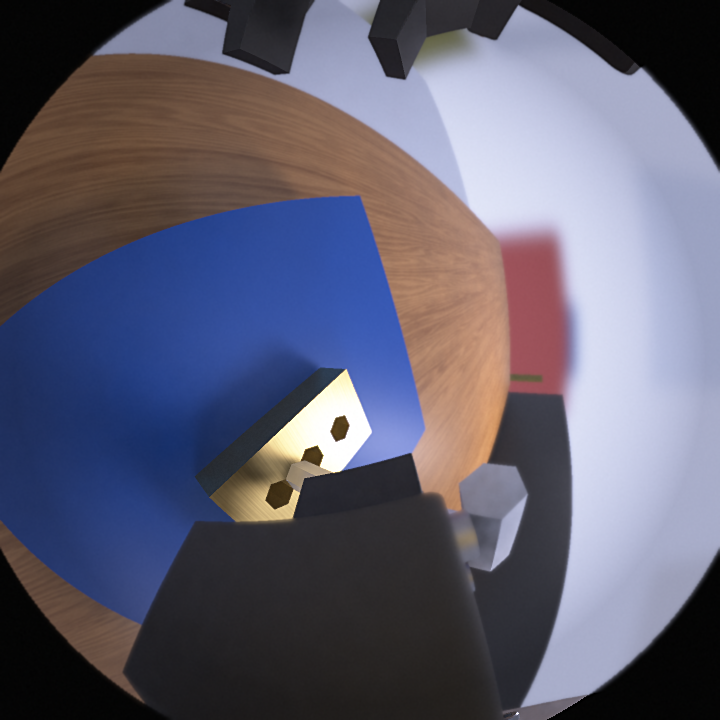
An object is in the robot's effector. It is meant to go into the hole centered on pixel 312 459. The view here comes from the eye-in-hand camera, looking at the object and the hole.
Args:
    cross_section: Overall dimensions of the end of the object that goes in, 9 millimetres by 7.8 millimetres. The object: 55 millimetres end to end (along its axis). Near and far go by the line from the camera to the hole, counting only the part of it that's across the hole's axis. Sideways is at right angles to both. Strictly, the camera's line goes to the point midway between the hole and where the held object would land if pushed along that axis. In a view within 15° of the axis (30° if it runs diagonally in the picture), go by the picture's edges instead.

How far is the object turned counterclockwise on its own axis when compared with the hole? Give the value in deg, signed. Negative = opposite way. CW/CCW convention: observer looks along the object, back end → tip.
-2
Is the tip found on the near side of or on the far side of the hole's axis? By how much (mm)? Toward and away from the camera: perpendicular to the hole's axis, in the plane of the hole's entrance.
near side, 2.9 mm
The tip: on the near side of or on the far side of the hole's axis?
near side
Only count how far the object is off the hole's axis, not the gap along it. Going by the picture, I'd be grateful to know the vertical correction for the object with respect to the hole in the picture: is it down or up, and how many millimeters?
Up, 5.6 mm
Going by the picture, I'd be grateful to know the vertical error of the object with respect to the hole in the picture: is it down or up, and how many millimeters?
Down, 5.6 mm
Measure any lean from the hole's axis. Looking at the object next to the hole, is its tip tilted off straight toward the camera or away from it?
Its tip is tilted off away from the camera.
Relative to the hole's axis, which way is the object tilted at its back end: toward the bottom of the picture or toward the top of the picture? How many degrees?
up, 1°
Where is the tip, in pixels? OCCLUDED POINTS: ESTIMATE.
[298, 474]
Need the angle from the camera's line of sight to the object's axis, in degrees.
42°
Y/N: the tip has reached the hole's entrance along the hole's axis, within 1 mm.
yes
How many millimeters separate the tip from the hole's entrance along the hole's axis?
0.3 mm
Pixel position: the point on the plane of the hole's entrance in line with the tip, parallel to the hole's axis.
[297, 473]
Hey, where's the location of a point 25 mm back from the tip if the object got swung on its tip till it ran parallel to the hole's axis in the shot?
[370, 508]
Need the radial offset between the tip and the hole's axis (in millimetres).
6.3 mm
